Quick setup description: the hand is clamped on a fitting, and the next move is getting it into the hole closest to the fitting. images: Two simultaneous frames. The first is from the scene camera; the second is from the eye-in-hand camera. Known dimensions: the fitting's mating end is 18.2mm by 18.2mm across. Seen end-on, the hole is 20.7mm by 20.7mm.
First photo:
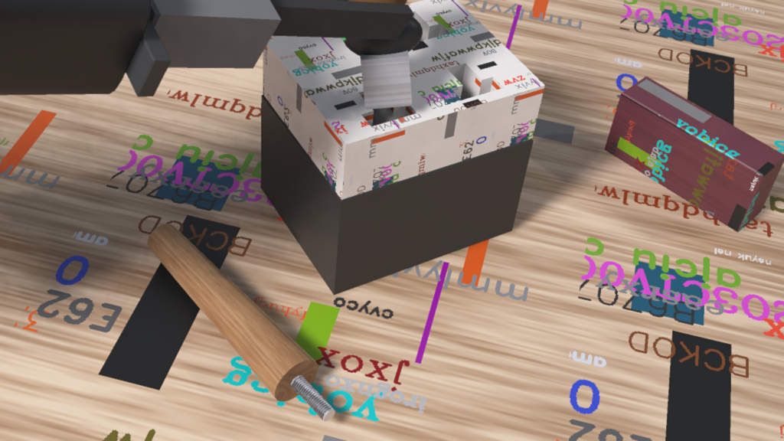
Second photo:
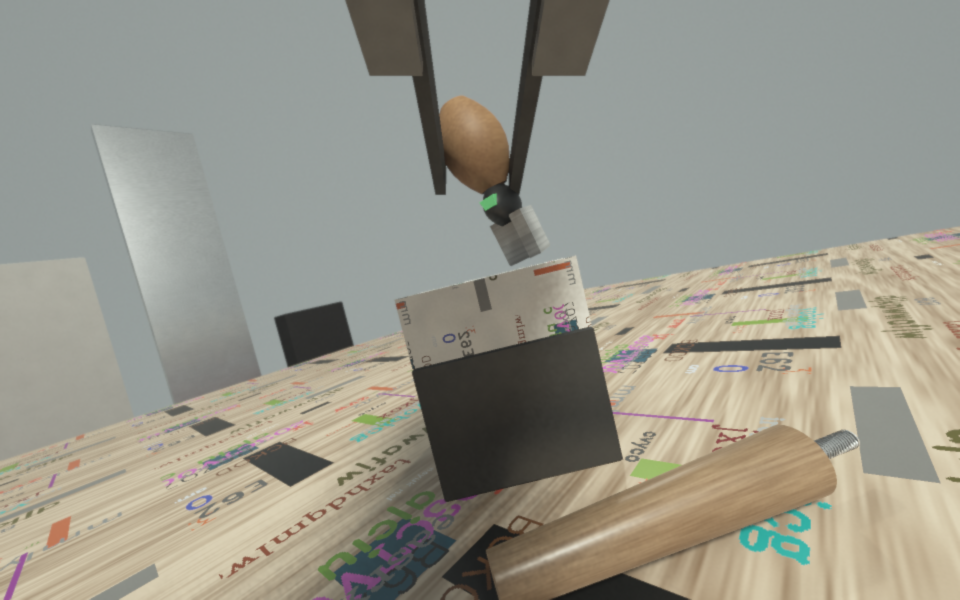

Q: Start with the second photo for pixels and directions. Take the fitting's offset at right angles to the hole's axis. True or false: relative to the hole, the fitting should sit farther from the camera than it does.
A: False

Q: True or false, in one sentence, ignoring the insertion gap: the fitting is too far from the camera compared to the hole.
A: True, it is too far from the camera.

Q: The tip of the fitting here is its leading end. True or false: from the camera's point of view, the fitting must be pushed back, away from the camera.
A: False

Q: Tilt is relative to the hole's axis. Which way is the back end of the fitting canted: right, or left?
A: It's canted left.

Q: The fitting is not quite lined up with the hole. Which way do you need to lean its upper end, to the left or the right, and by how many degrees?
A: To the right, 13.2°

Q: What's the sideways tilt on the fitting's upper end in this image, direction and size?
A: Left, 13.2°

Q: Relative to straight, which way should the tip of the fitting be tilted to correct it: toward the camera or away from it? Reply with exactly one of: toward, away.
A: toward

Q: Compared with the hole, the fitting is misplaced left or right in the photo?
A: Right

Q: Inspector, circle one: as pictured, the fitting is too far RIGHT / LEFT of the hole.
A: Right
